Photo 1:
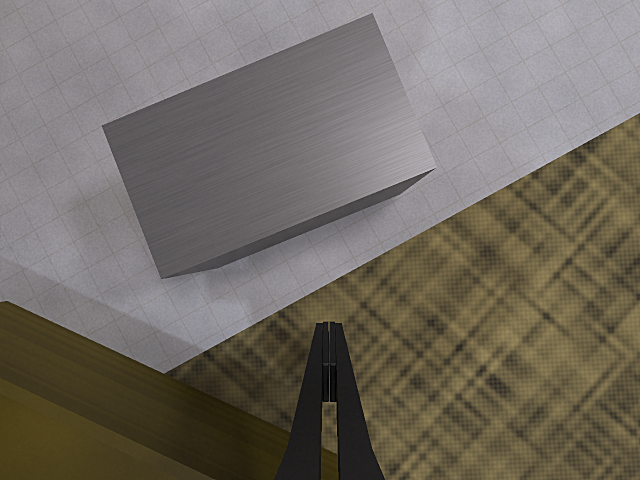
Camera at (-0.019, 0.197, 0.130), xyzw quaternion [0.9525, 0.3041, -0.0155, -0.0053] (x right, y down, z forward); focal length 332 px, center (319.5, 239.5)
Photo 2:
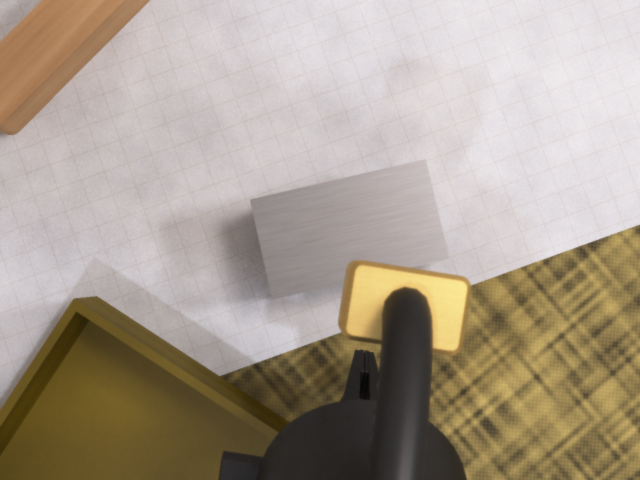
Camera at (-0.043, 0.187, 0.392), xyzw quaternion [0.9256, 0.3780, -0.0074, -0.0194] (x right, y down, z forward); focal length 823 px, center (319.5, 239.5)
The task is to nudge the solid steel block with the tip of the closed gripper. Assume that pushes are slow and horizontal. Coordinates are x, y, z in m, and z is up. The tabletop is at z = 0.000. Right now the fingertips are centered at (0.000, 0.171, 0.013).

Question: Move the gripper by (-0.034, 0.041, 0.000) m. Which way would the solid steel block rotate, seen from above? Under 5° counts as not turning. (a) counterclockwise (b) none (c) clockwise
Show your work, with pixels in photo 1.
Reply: The push goes from (329, 338) to (316, 186).
In photo 1, it goes mostly up.
The center of mass is at (279, 166). Projected to the push's height, it's at (283, 173).
The push's line passes right of the center of mass.
Pushing up, right of the center of mass, turns it counterclockwise.
Answer: a
